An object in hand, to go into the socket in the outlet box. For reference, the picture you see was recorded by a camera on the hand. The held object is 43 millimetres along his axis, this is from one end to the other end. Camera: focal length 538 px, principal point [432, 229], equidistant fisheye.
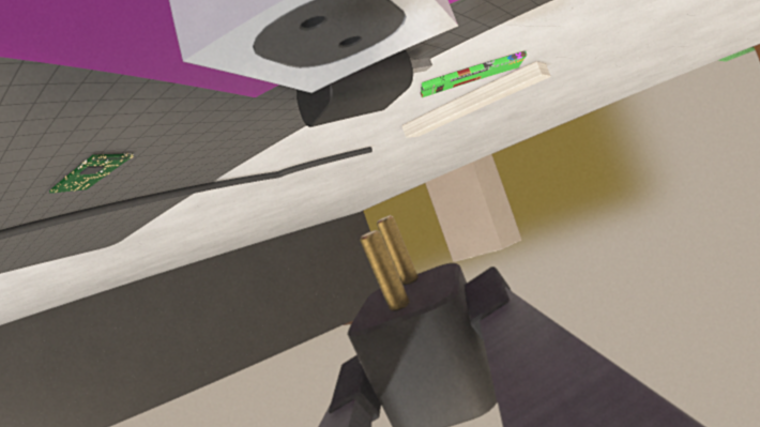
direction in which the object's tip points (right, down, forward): [-0.37, -0.92, -0.14]
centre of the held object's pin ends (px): [377, 225]
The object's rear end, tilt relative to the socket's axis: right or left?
right
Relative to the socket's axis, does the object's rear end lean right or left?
right
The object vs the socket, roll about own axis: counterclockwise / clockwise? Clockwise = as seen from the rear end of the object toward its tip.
clockwise
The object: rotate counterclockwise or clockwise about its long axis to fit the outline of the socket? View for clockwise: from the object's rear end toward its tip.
counterclockwise
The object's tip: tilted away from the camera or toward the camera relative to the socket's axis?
toward
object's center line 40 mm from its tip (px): [445, 383]
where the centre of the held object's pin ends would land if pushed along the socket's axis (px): [315, 42]
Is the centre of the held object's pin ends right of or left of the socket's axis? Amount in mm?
left, 4.5 mm
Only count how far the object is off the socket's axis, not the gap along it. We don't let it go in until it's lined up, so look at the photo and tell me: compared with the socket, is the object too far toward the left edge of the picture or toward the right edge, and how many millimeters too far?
Toward the left edge, 4.5 mm
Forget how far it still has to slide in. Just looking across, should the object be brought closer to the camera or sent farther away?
closer
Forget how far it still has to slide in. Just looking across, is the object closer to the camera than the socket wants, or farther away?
farther away
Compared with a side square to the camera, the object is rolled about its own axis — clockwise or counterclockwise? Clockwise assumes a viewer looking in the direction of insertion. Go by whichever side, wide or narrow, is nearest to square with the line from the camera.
counterclockwise
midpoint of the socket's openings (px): [333, 33]
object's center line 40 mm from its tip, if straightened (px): [438, 394]
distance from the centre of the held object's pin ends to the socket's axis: 4.8 mm
